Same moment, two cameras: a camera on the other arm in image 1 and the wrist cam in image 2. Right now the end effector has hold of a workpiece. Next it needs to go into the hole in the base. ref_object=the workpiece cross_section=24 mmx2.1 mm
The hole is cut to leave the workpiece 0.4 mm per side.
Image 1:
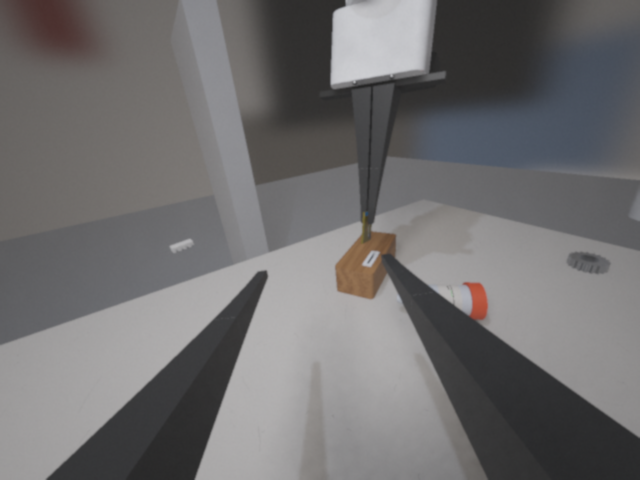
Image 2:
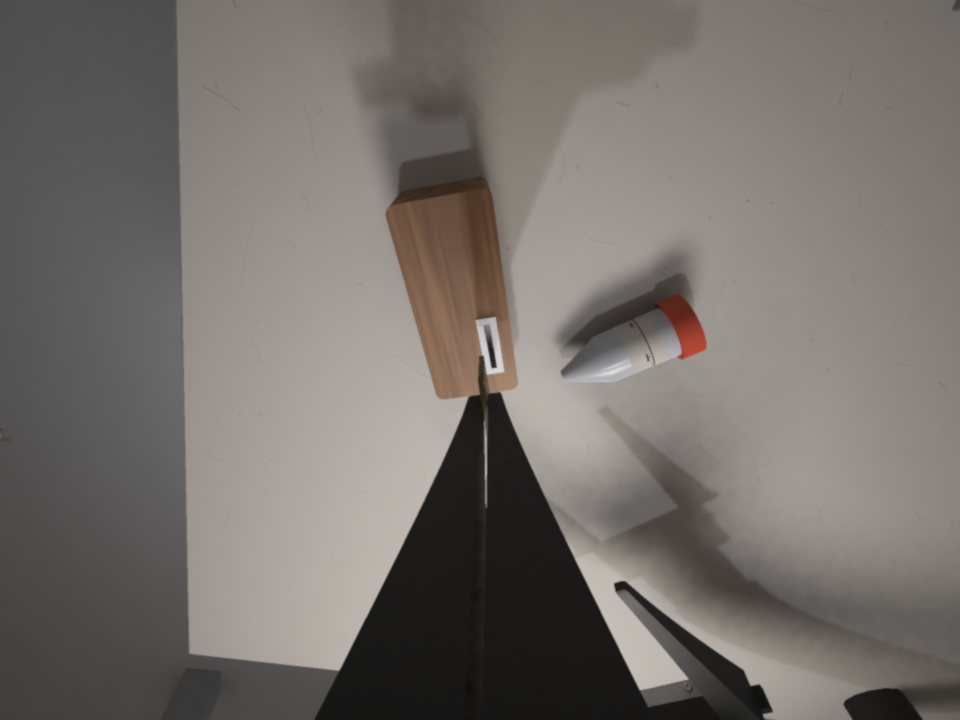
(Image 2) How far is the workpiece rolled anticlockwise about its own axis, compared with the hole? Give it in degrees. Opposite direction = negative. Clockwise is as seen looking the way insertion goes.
-1
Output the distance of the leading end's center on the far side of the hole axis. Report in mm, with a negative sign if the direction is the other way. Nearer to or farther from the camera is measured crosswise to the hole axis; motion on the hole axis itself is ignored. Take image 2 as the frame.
4.7
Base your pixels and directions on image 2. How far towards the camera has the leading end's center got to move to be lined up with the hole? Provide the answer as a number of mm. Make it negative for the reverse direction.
4.7
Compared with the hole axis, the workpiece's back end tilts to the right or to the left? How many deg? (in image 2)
1° left
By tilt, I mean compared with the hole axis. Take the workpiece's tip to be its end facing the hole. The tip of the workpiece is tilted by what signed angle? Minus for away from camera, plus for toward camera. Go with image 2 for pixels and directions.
-15°
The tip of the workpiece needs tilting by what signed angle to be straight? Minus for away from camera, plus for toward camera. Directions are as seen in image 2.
+15°
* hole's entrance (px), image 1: (371, 257)
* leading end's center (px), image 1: (366, 241)
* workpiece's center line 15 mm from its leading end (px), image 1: (367, 227)
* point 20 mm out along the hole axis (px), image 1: (371, 241)
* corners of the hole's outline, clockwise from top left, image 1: (373, 252), (376, 252), (369, 263), (366, 263)
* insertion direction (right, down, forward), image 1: [0.10, 0.90, 0.43]
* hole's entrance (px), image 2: (490, 347)
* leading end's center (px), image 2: (485, 381)
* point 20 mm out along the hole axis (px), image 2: (493, 370)
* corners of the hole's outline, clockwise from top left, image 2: (483, 325), (489, 324), (497, 367), (491, 368)
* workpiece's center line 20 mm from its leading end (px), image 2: (485, 399)
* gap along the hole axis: 21.2 mm
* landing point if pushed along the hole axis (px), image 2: (483, 356)
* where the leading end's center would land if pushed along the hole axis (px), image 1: (366, 259)
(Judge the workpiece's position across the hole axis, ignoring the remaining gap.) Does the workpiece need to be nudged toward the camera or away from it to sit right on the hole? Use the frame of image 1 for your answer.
Away from it
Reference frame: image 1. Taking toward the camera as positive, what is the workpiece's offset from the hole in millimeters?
2.8 mm
